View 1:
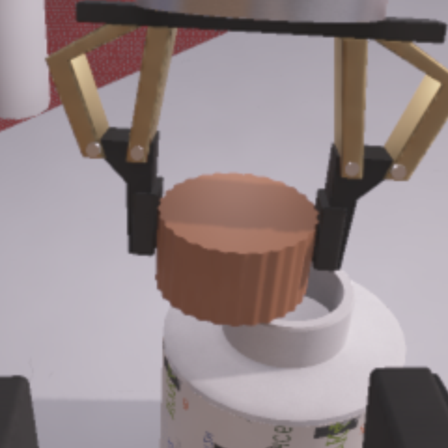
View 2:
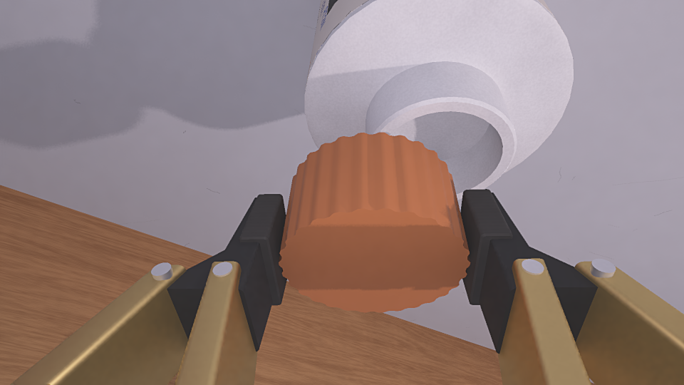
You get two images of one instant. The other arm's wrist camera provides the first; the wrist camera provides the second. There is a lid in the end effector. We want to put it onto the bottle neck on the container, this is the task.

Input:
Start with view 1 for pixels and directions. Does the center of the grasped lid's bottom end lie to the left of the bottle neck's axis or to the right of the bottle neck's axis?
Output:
left

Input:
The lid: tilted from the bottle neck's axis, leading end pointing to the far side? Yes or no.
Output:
no

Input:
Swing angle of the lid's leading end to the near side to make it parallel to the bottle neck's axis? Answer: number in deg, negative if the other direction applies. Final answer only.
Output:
-3

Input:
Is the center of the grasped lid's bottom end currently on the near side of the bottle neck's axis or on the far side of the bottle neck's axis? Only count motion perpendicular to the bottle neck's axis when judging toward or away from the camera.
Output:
near side
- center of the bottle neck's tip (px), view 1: [290, 286]
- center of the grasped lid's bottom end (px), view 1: [230, 280]
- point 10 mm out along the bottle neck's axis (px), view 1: [293, 265]
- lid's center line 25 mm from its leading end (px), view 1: [236, 222]
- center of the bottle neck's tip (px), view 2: [438, 159]
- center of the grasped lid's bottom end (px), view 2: [371, 195]
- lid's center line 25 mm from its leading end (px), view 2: [372, 255]
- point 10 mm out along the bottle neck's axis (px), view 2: [442, 181]
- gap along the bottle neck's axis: 7.8 mm
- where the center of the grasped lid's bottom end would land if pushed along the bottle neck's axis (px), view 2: [371, 179]
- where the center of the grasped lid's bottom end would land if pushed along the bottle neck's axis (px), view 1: [228, 297]

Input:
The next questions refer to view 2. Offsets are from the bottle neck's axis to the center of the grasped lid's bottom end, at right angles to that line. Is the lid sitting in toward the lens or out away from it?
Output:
out
